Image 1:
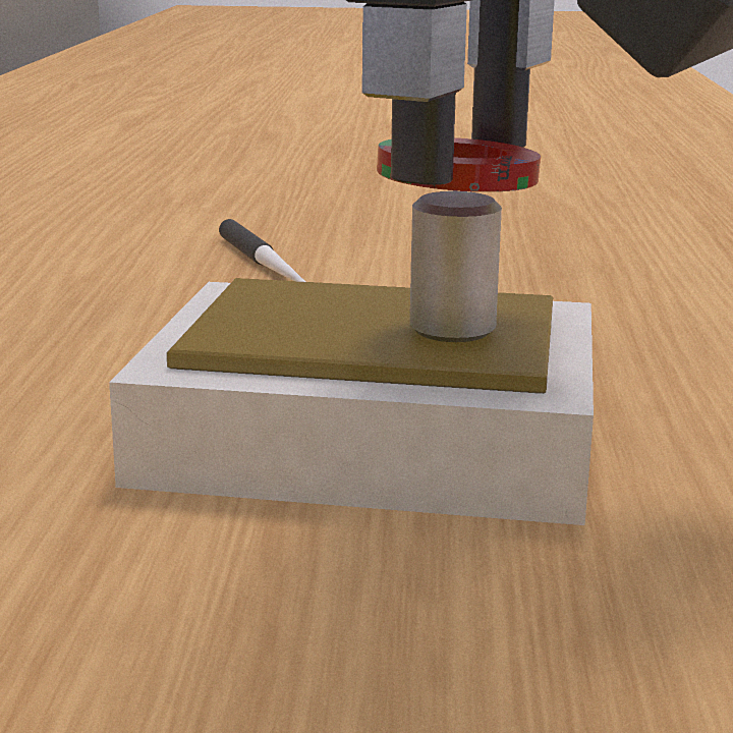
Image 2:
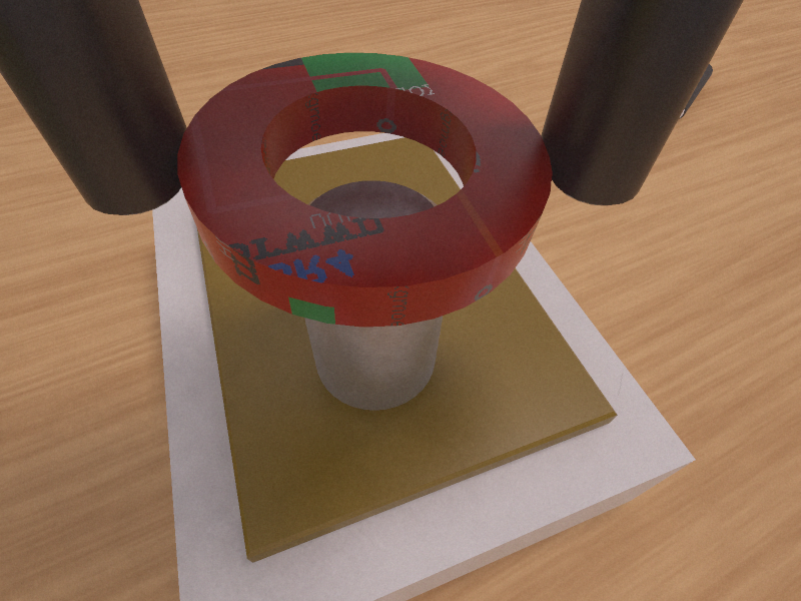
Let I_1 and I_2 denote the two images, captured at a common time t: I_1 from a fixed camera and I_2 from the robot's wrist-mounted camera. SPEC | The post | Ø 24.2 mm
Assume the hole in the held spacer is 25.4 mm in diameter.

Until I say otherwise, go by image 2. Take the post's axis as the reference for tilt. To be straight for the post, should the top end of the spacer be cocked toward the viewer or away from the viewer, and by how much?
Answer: Away from the viewer, 1.9°

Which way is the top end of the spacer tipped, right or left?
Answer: It's tipped right.
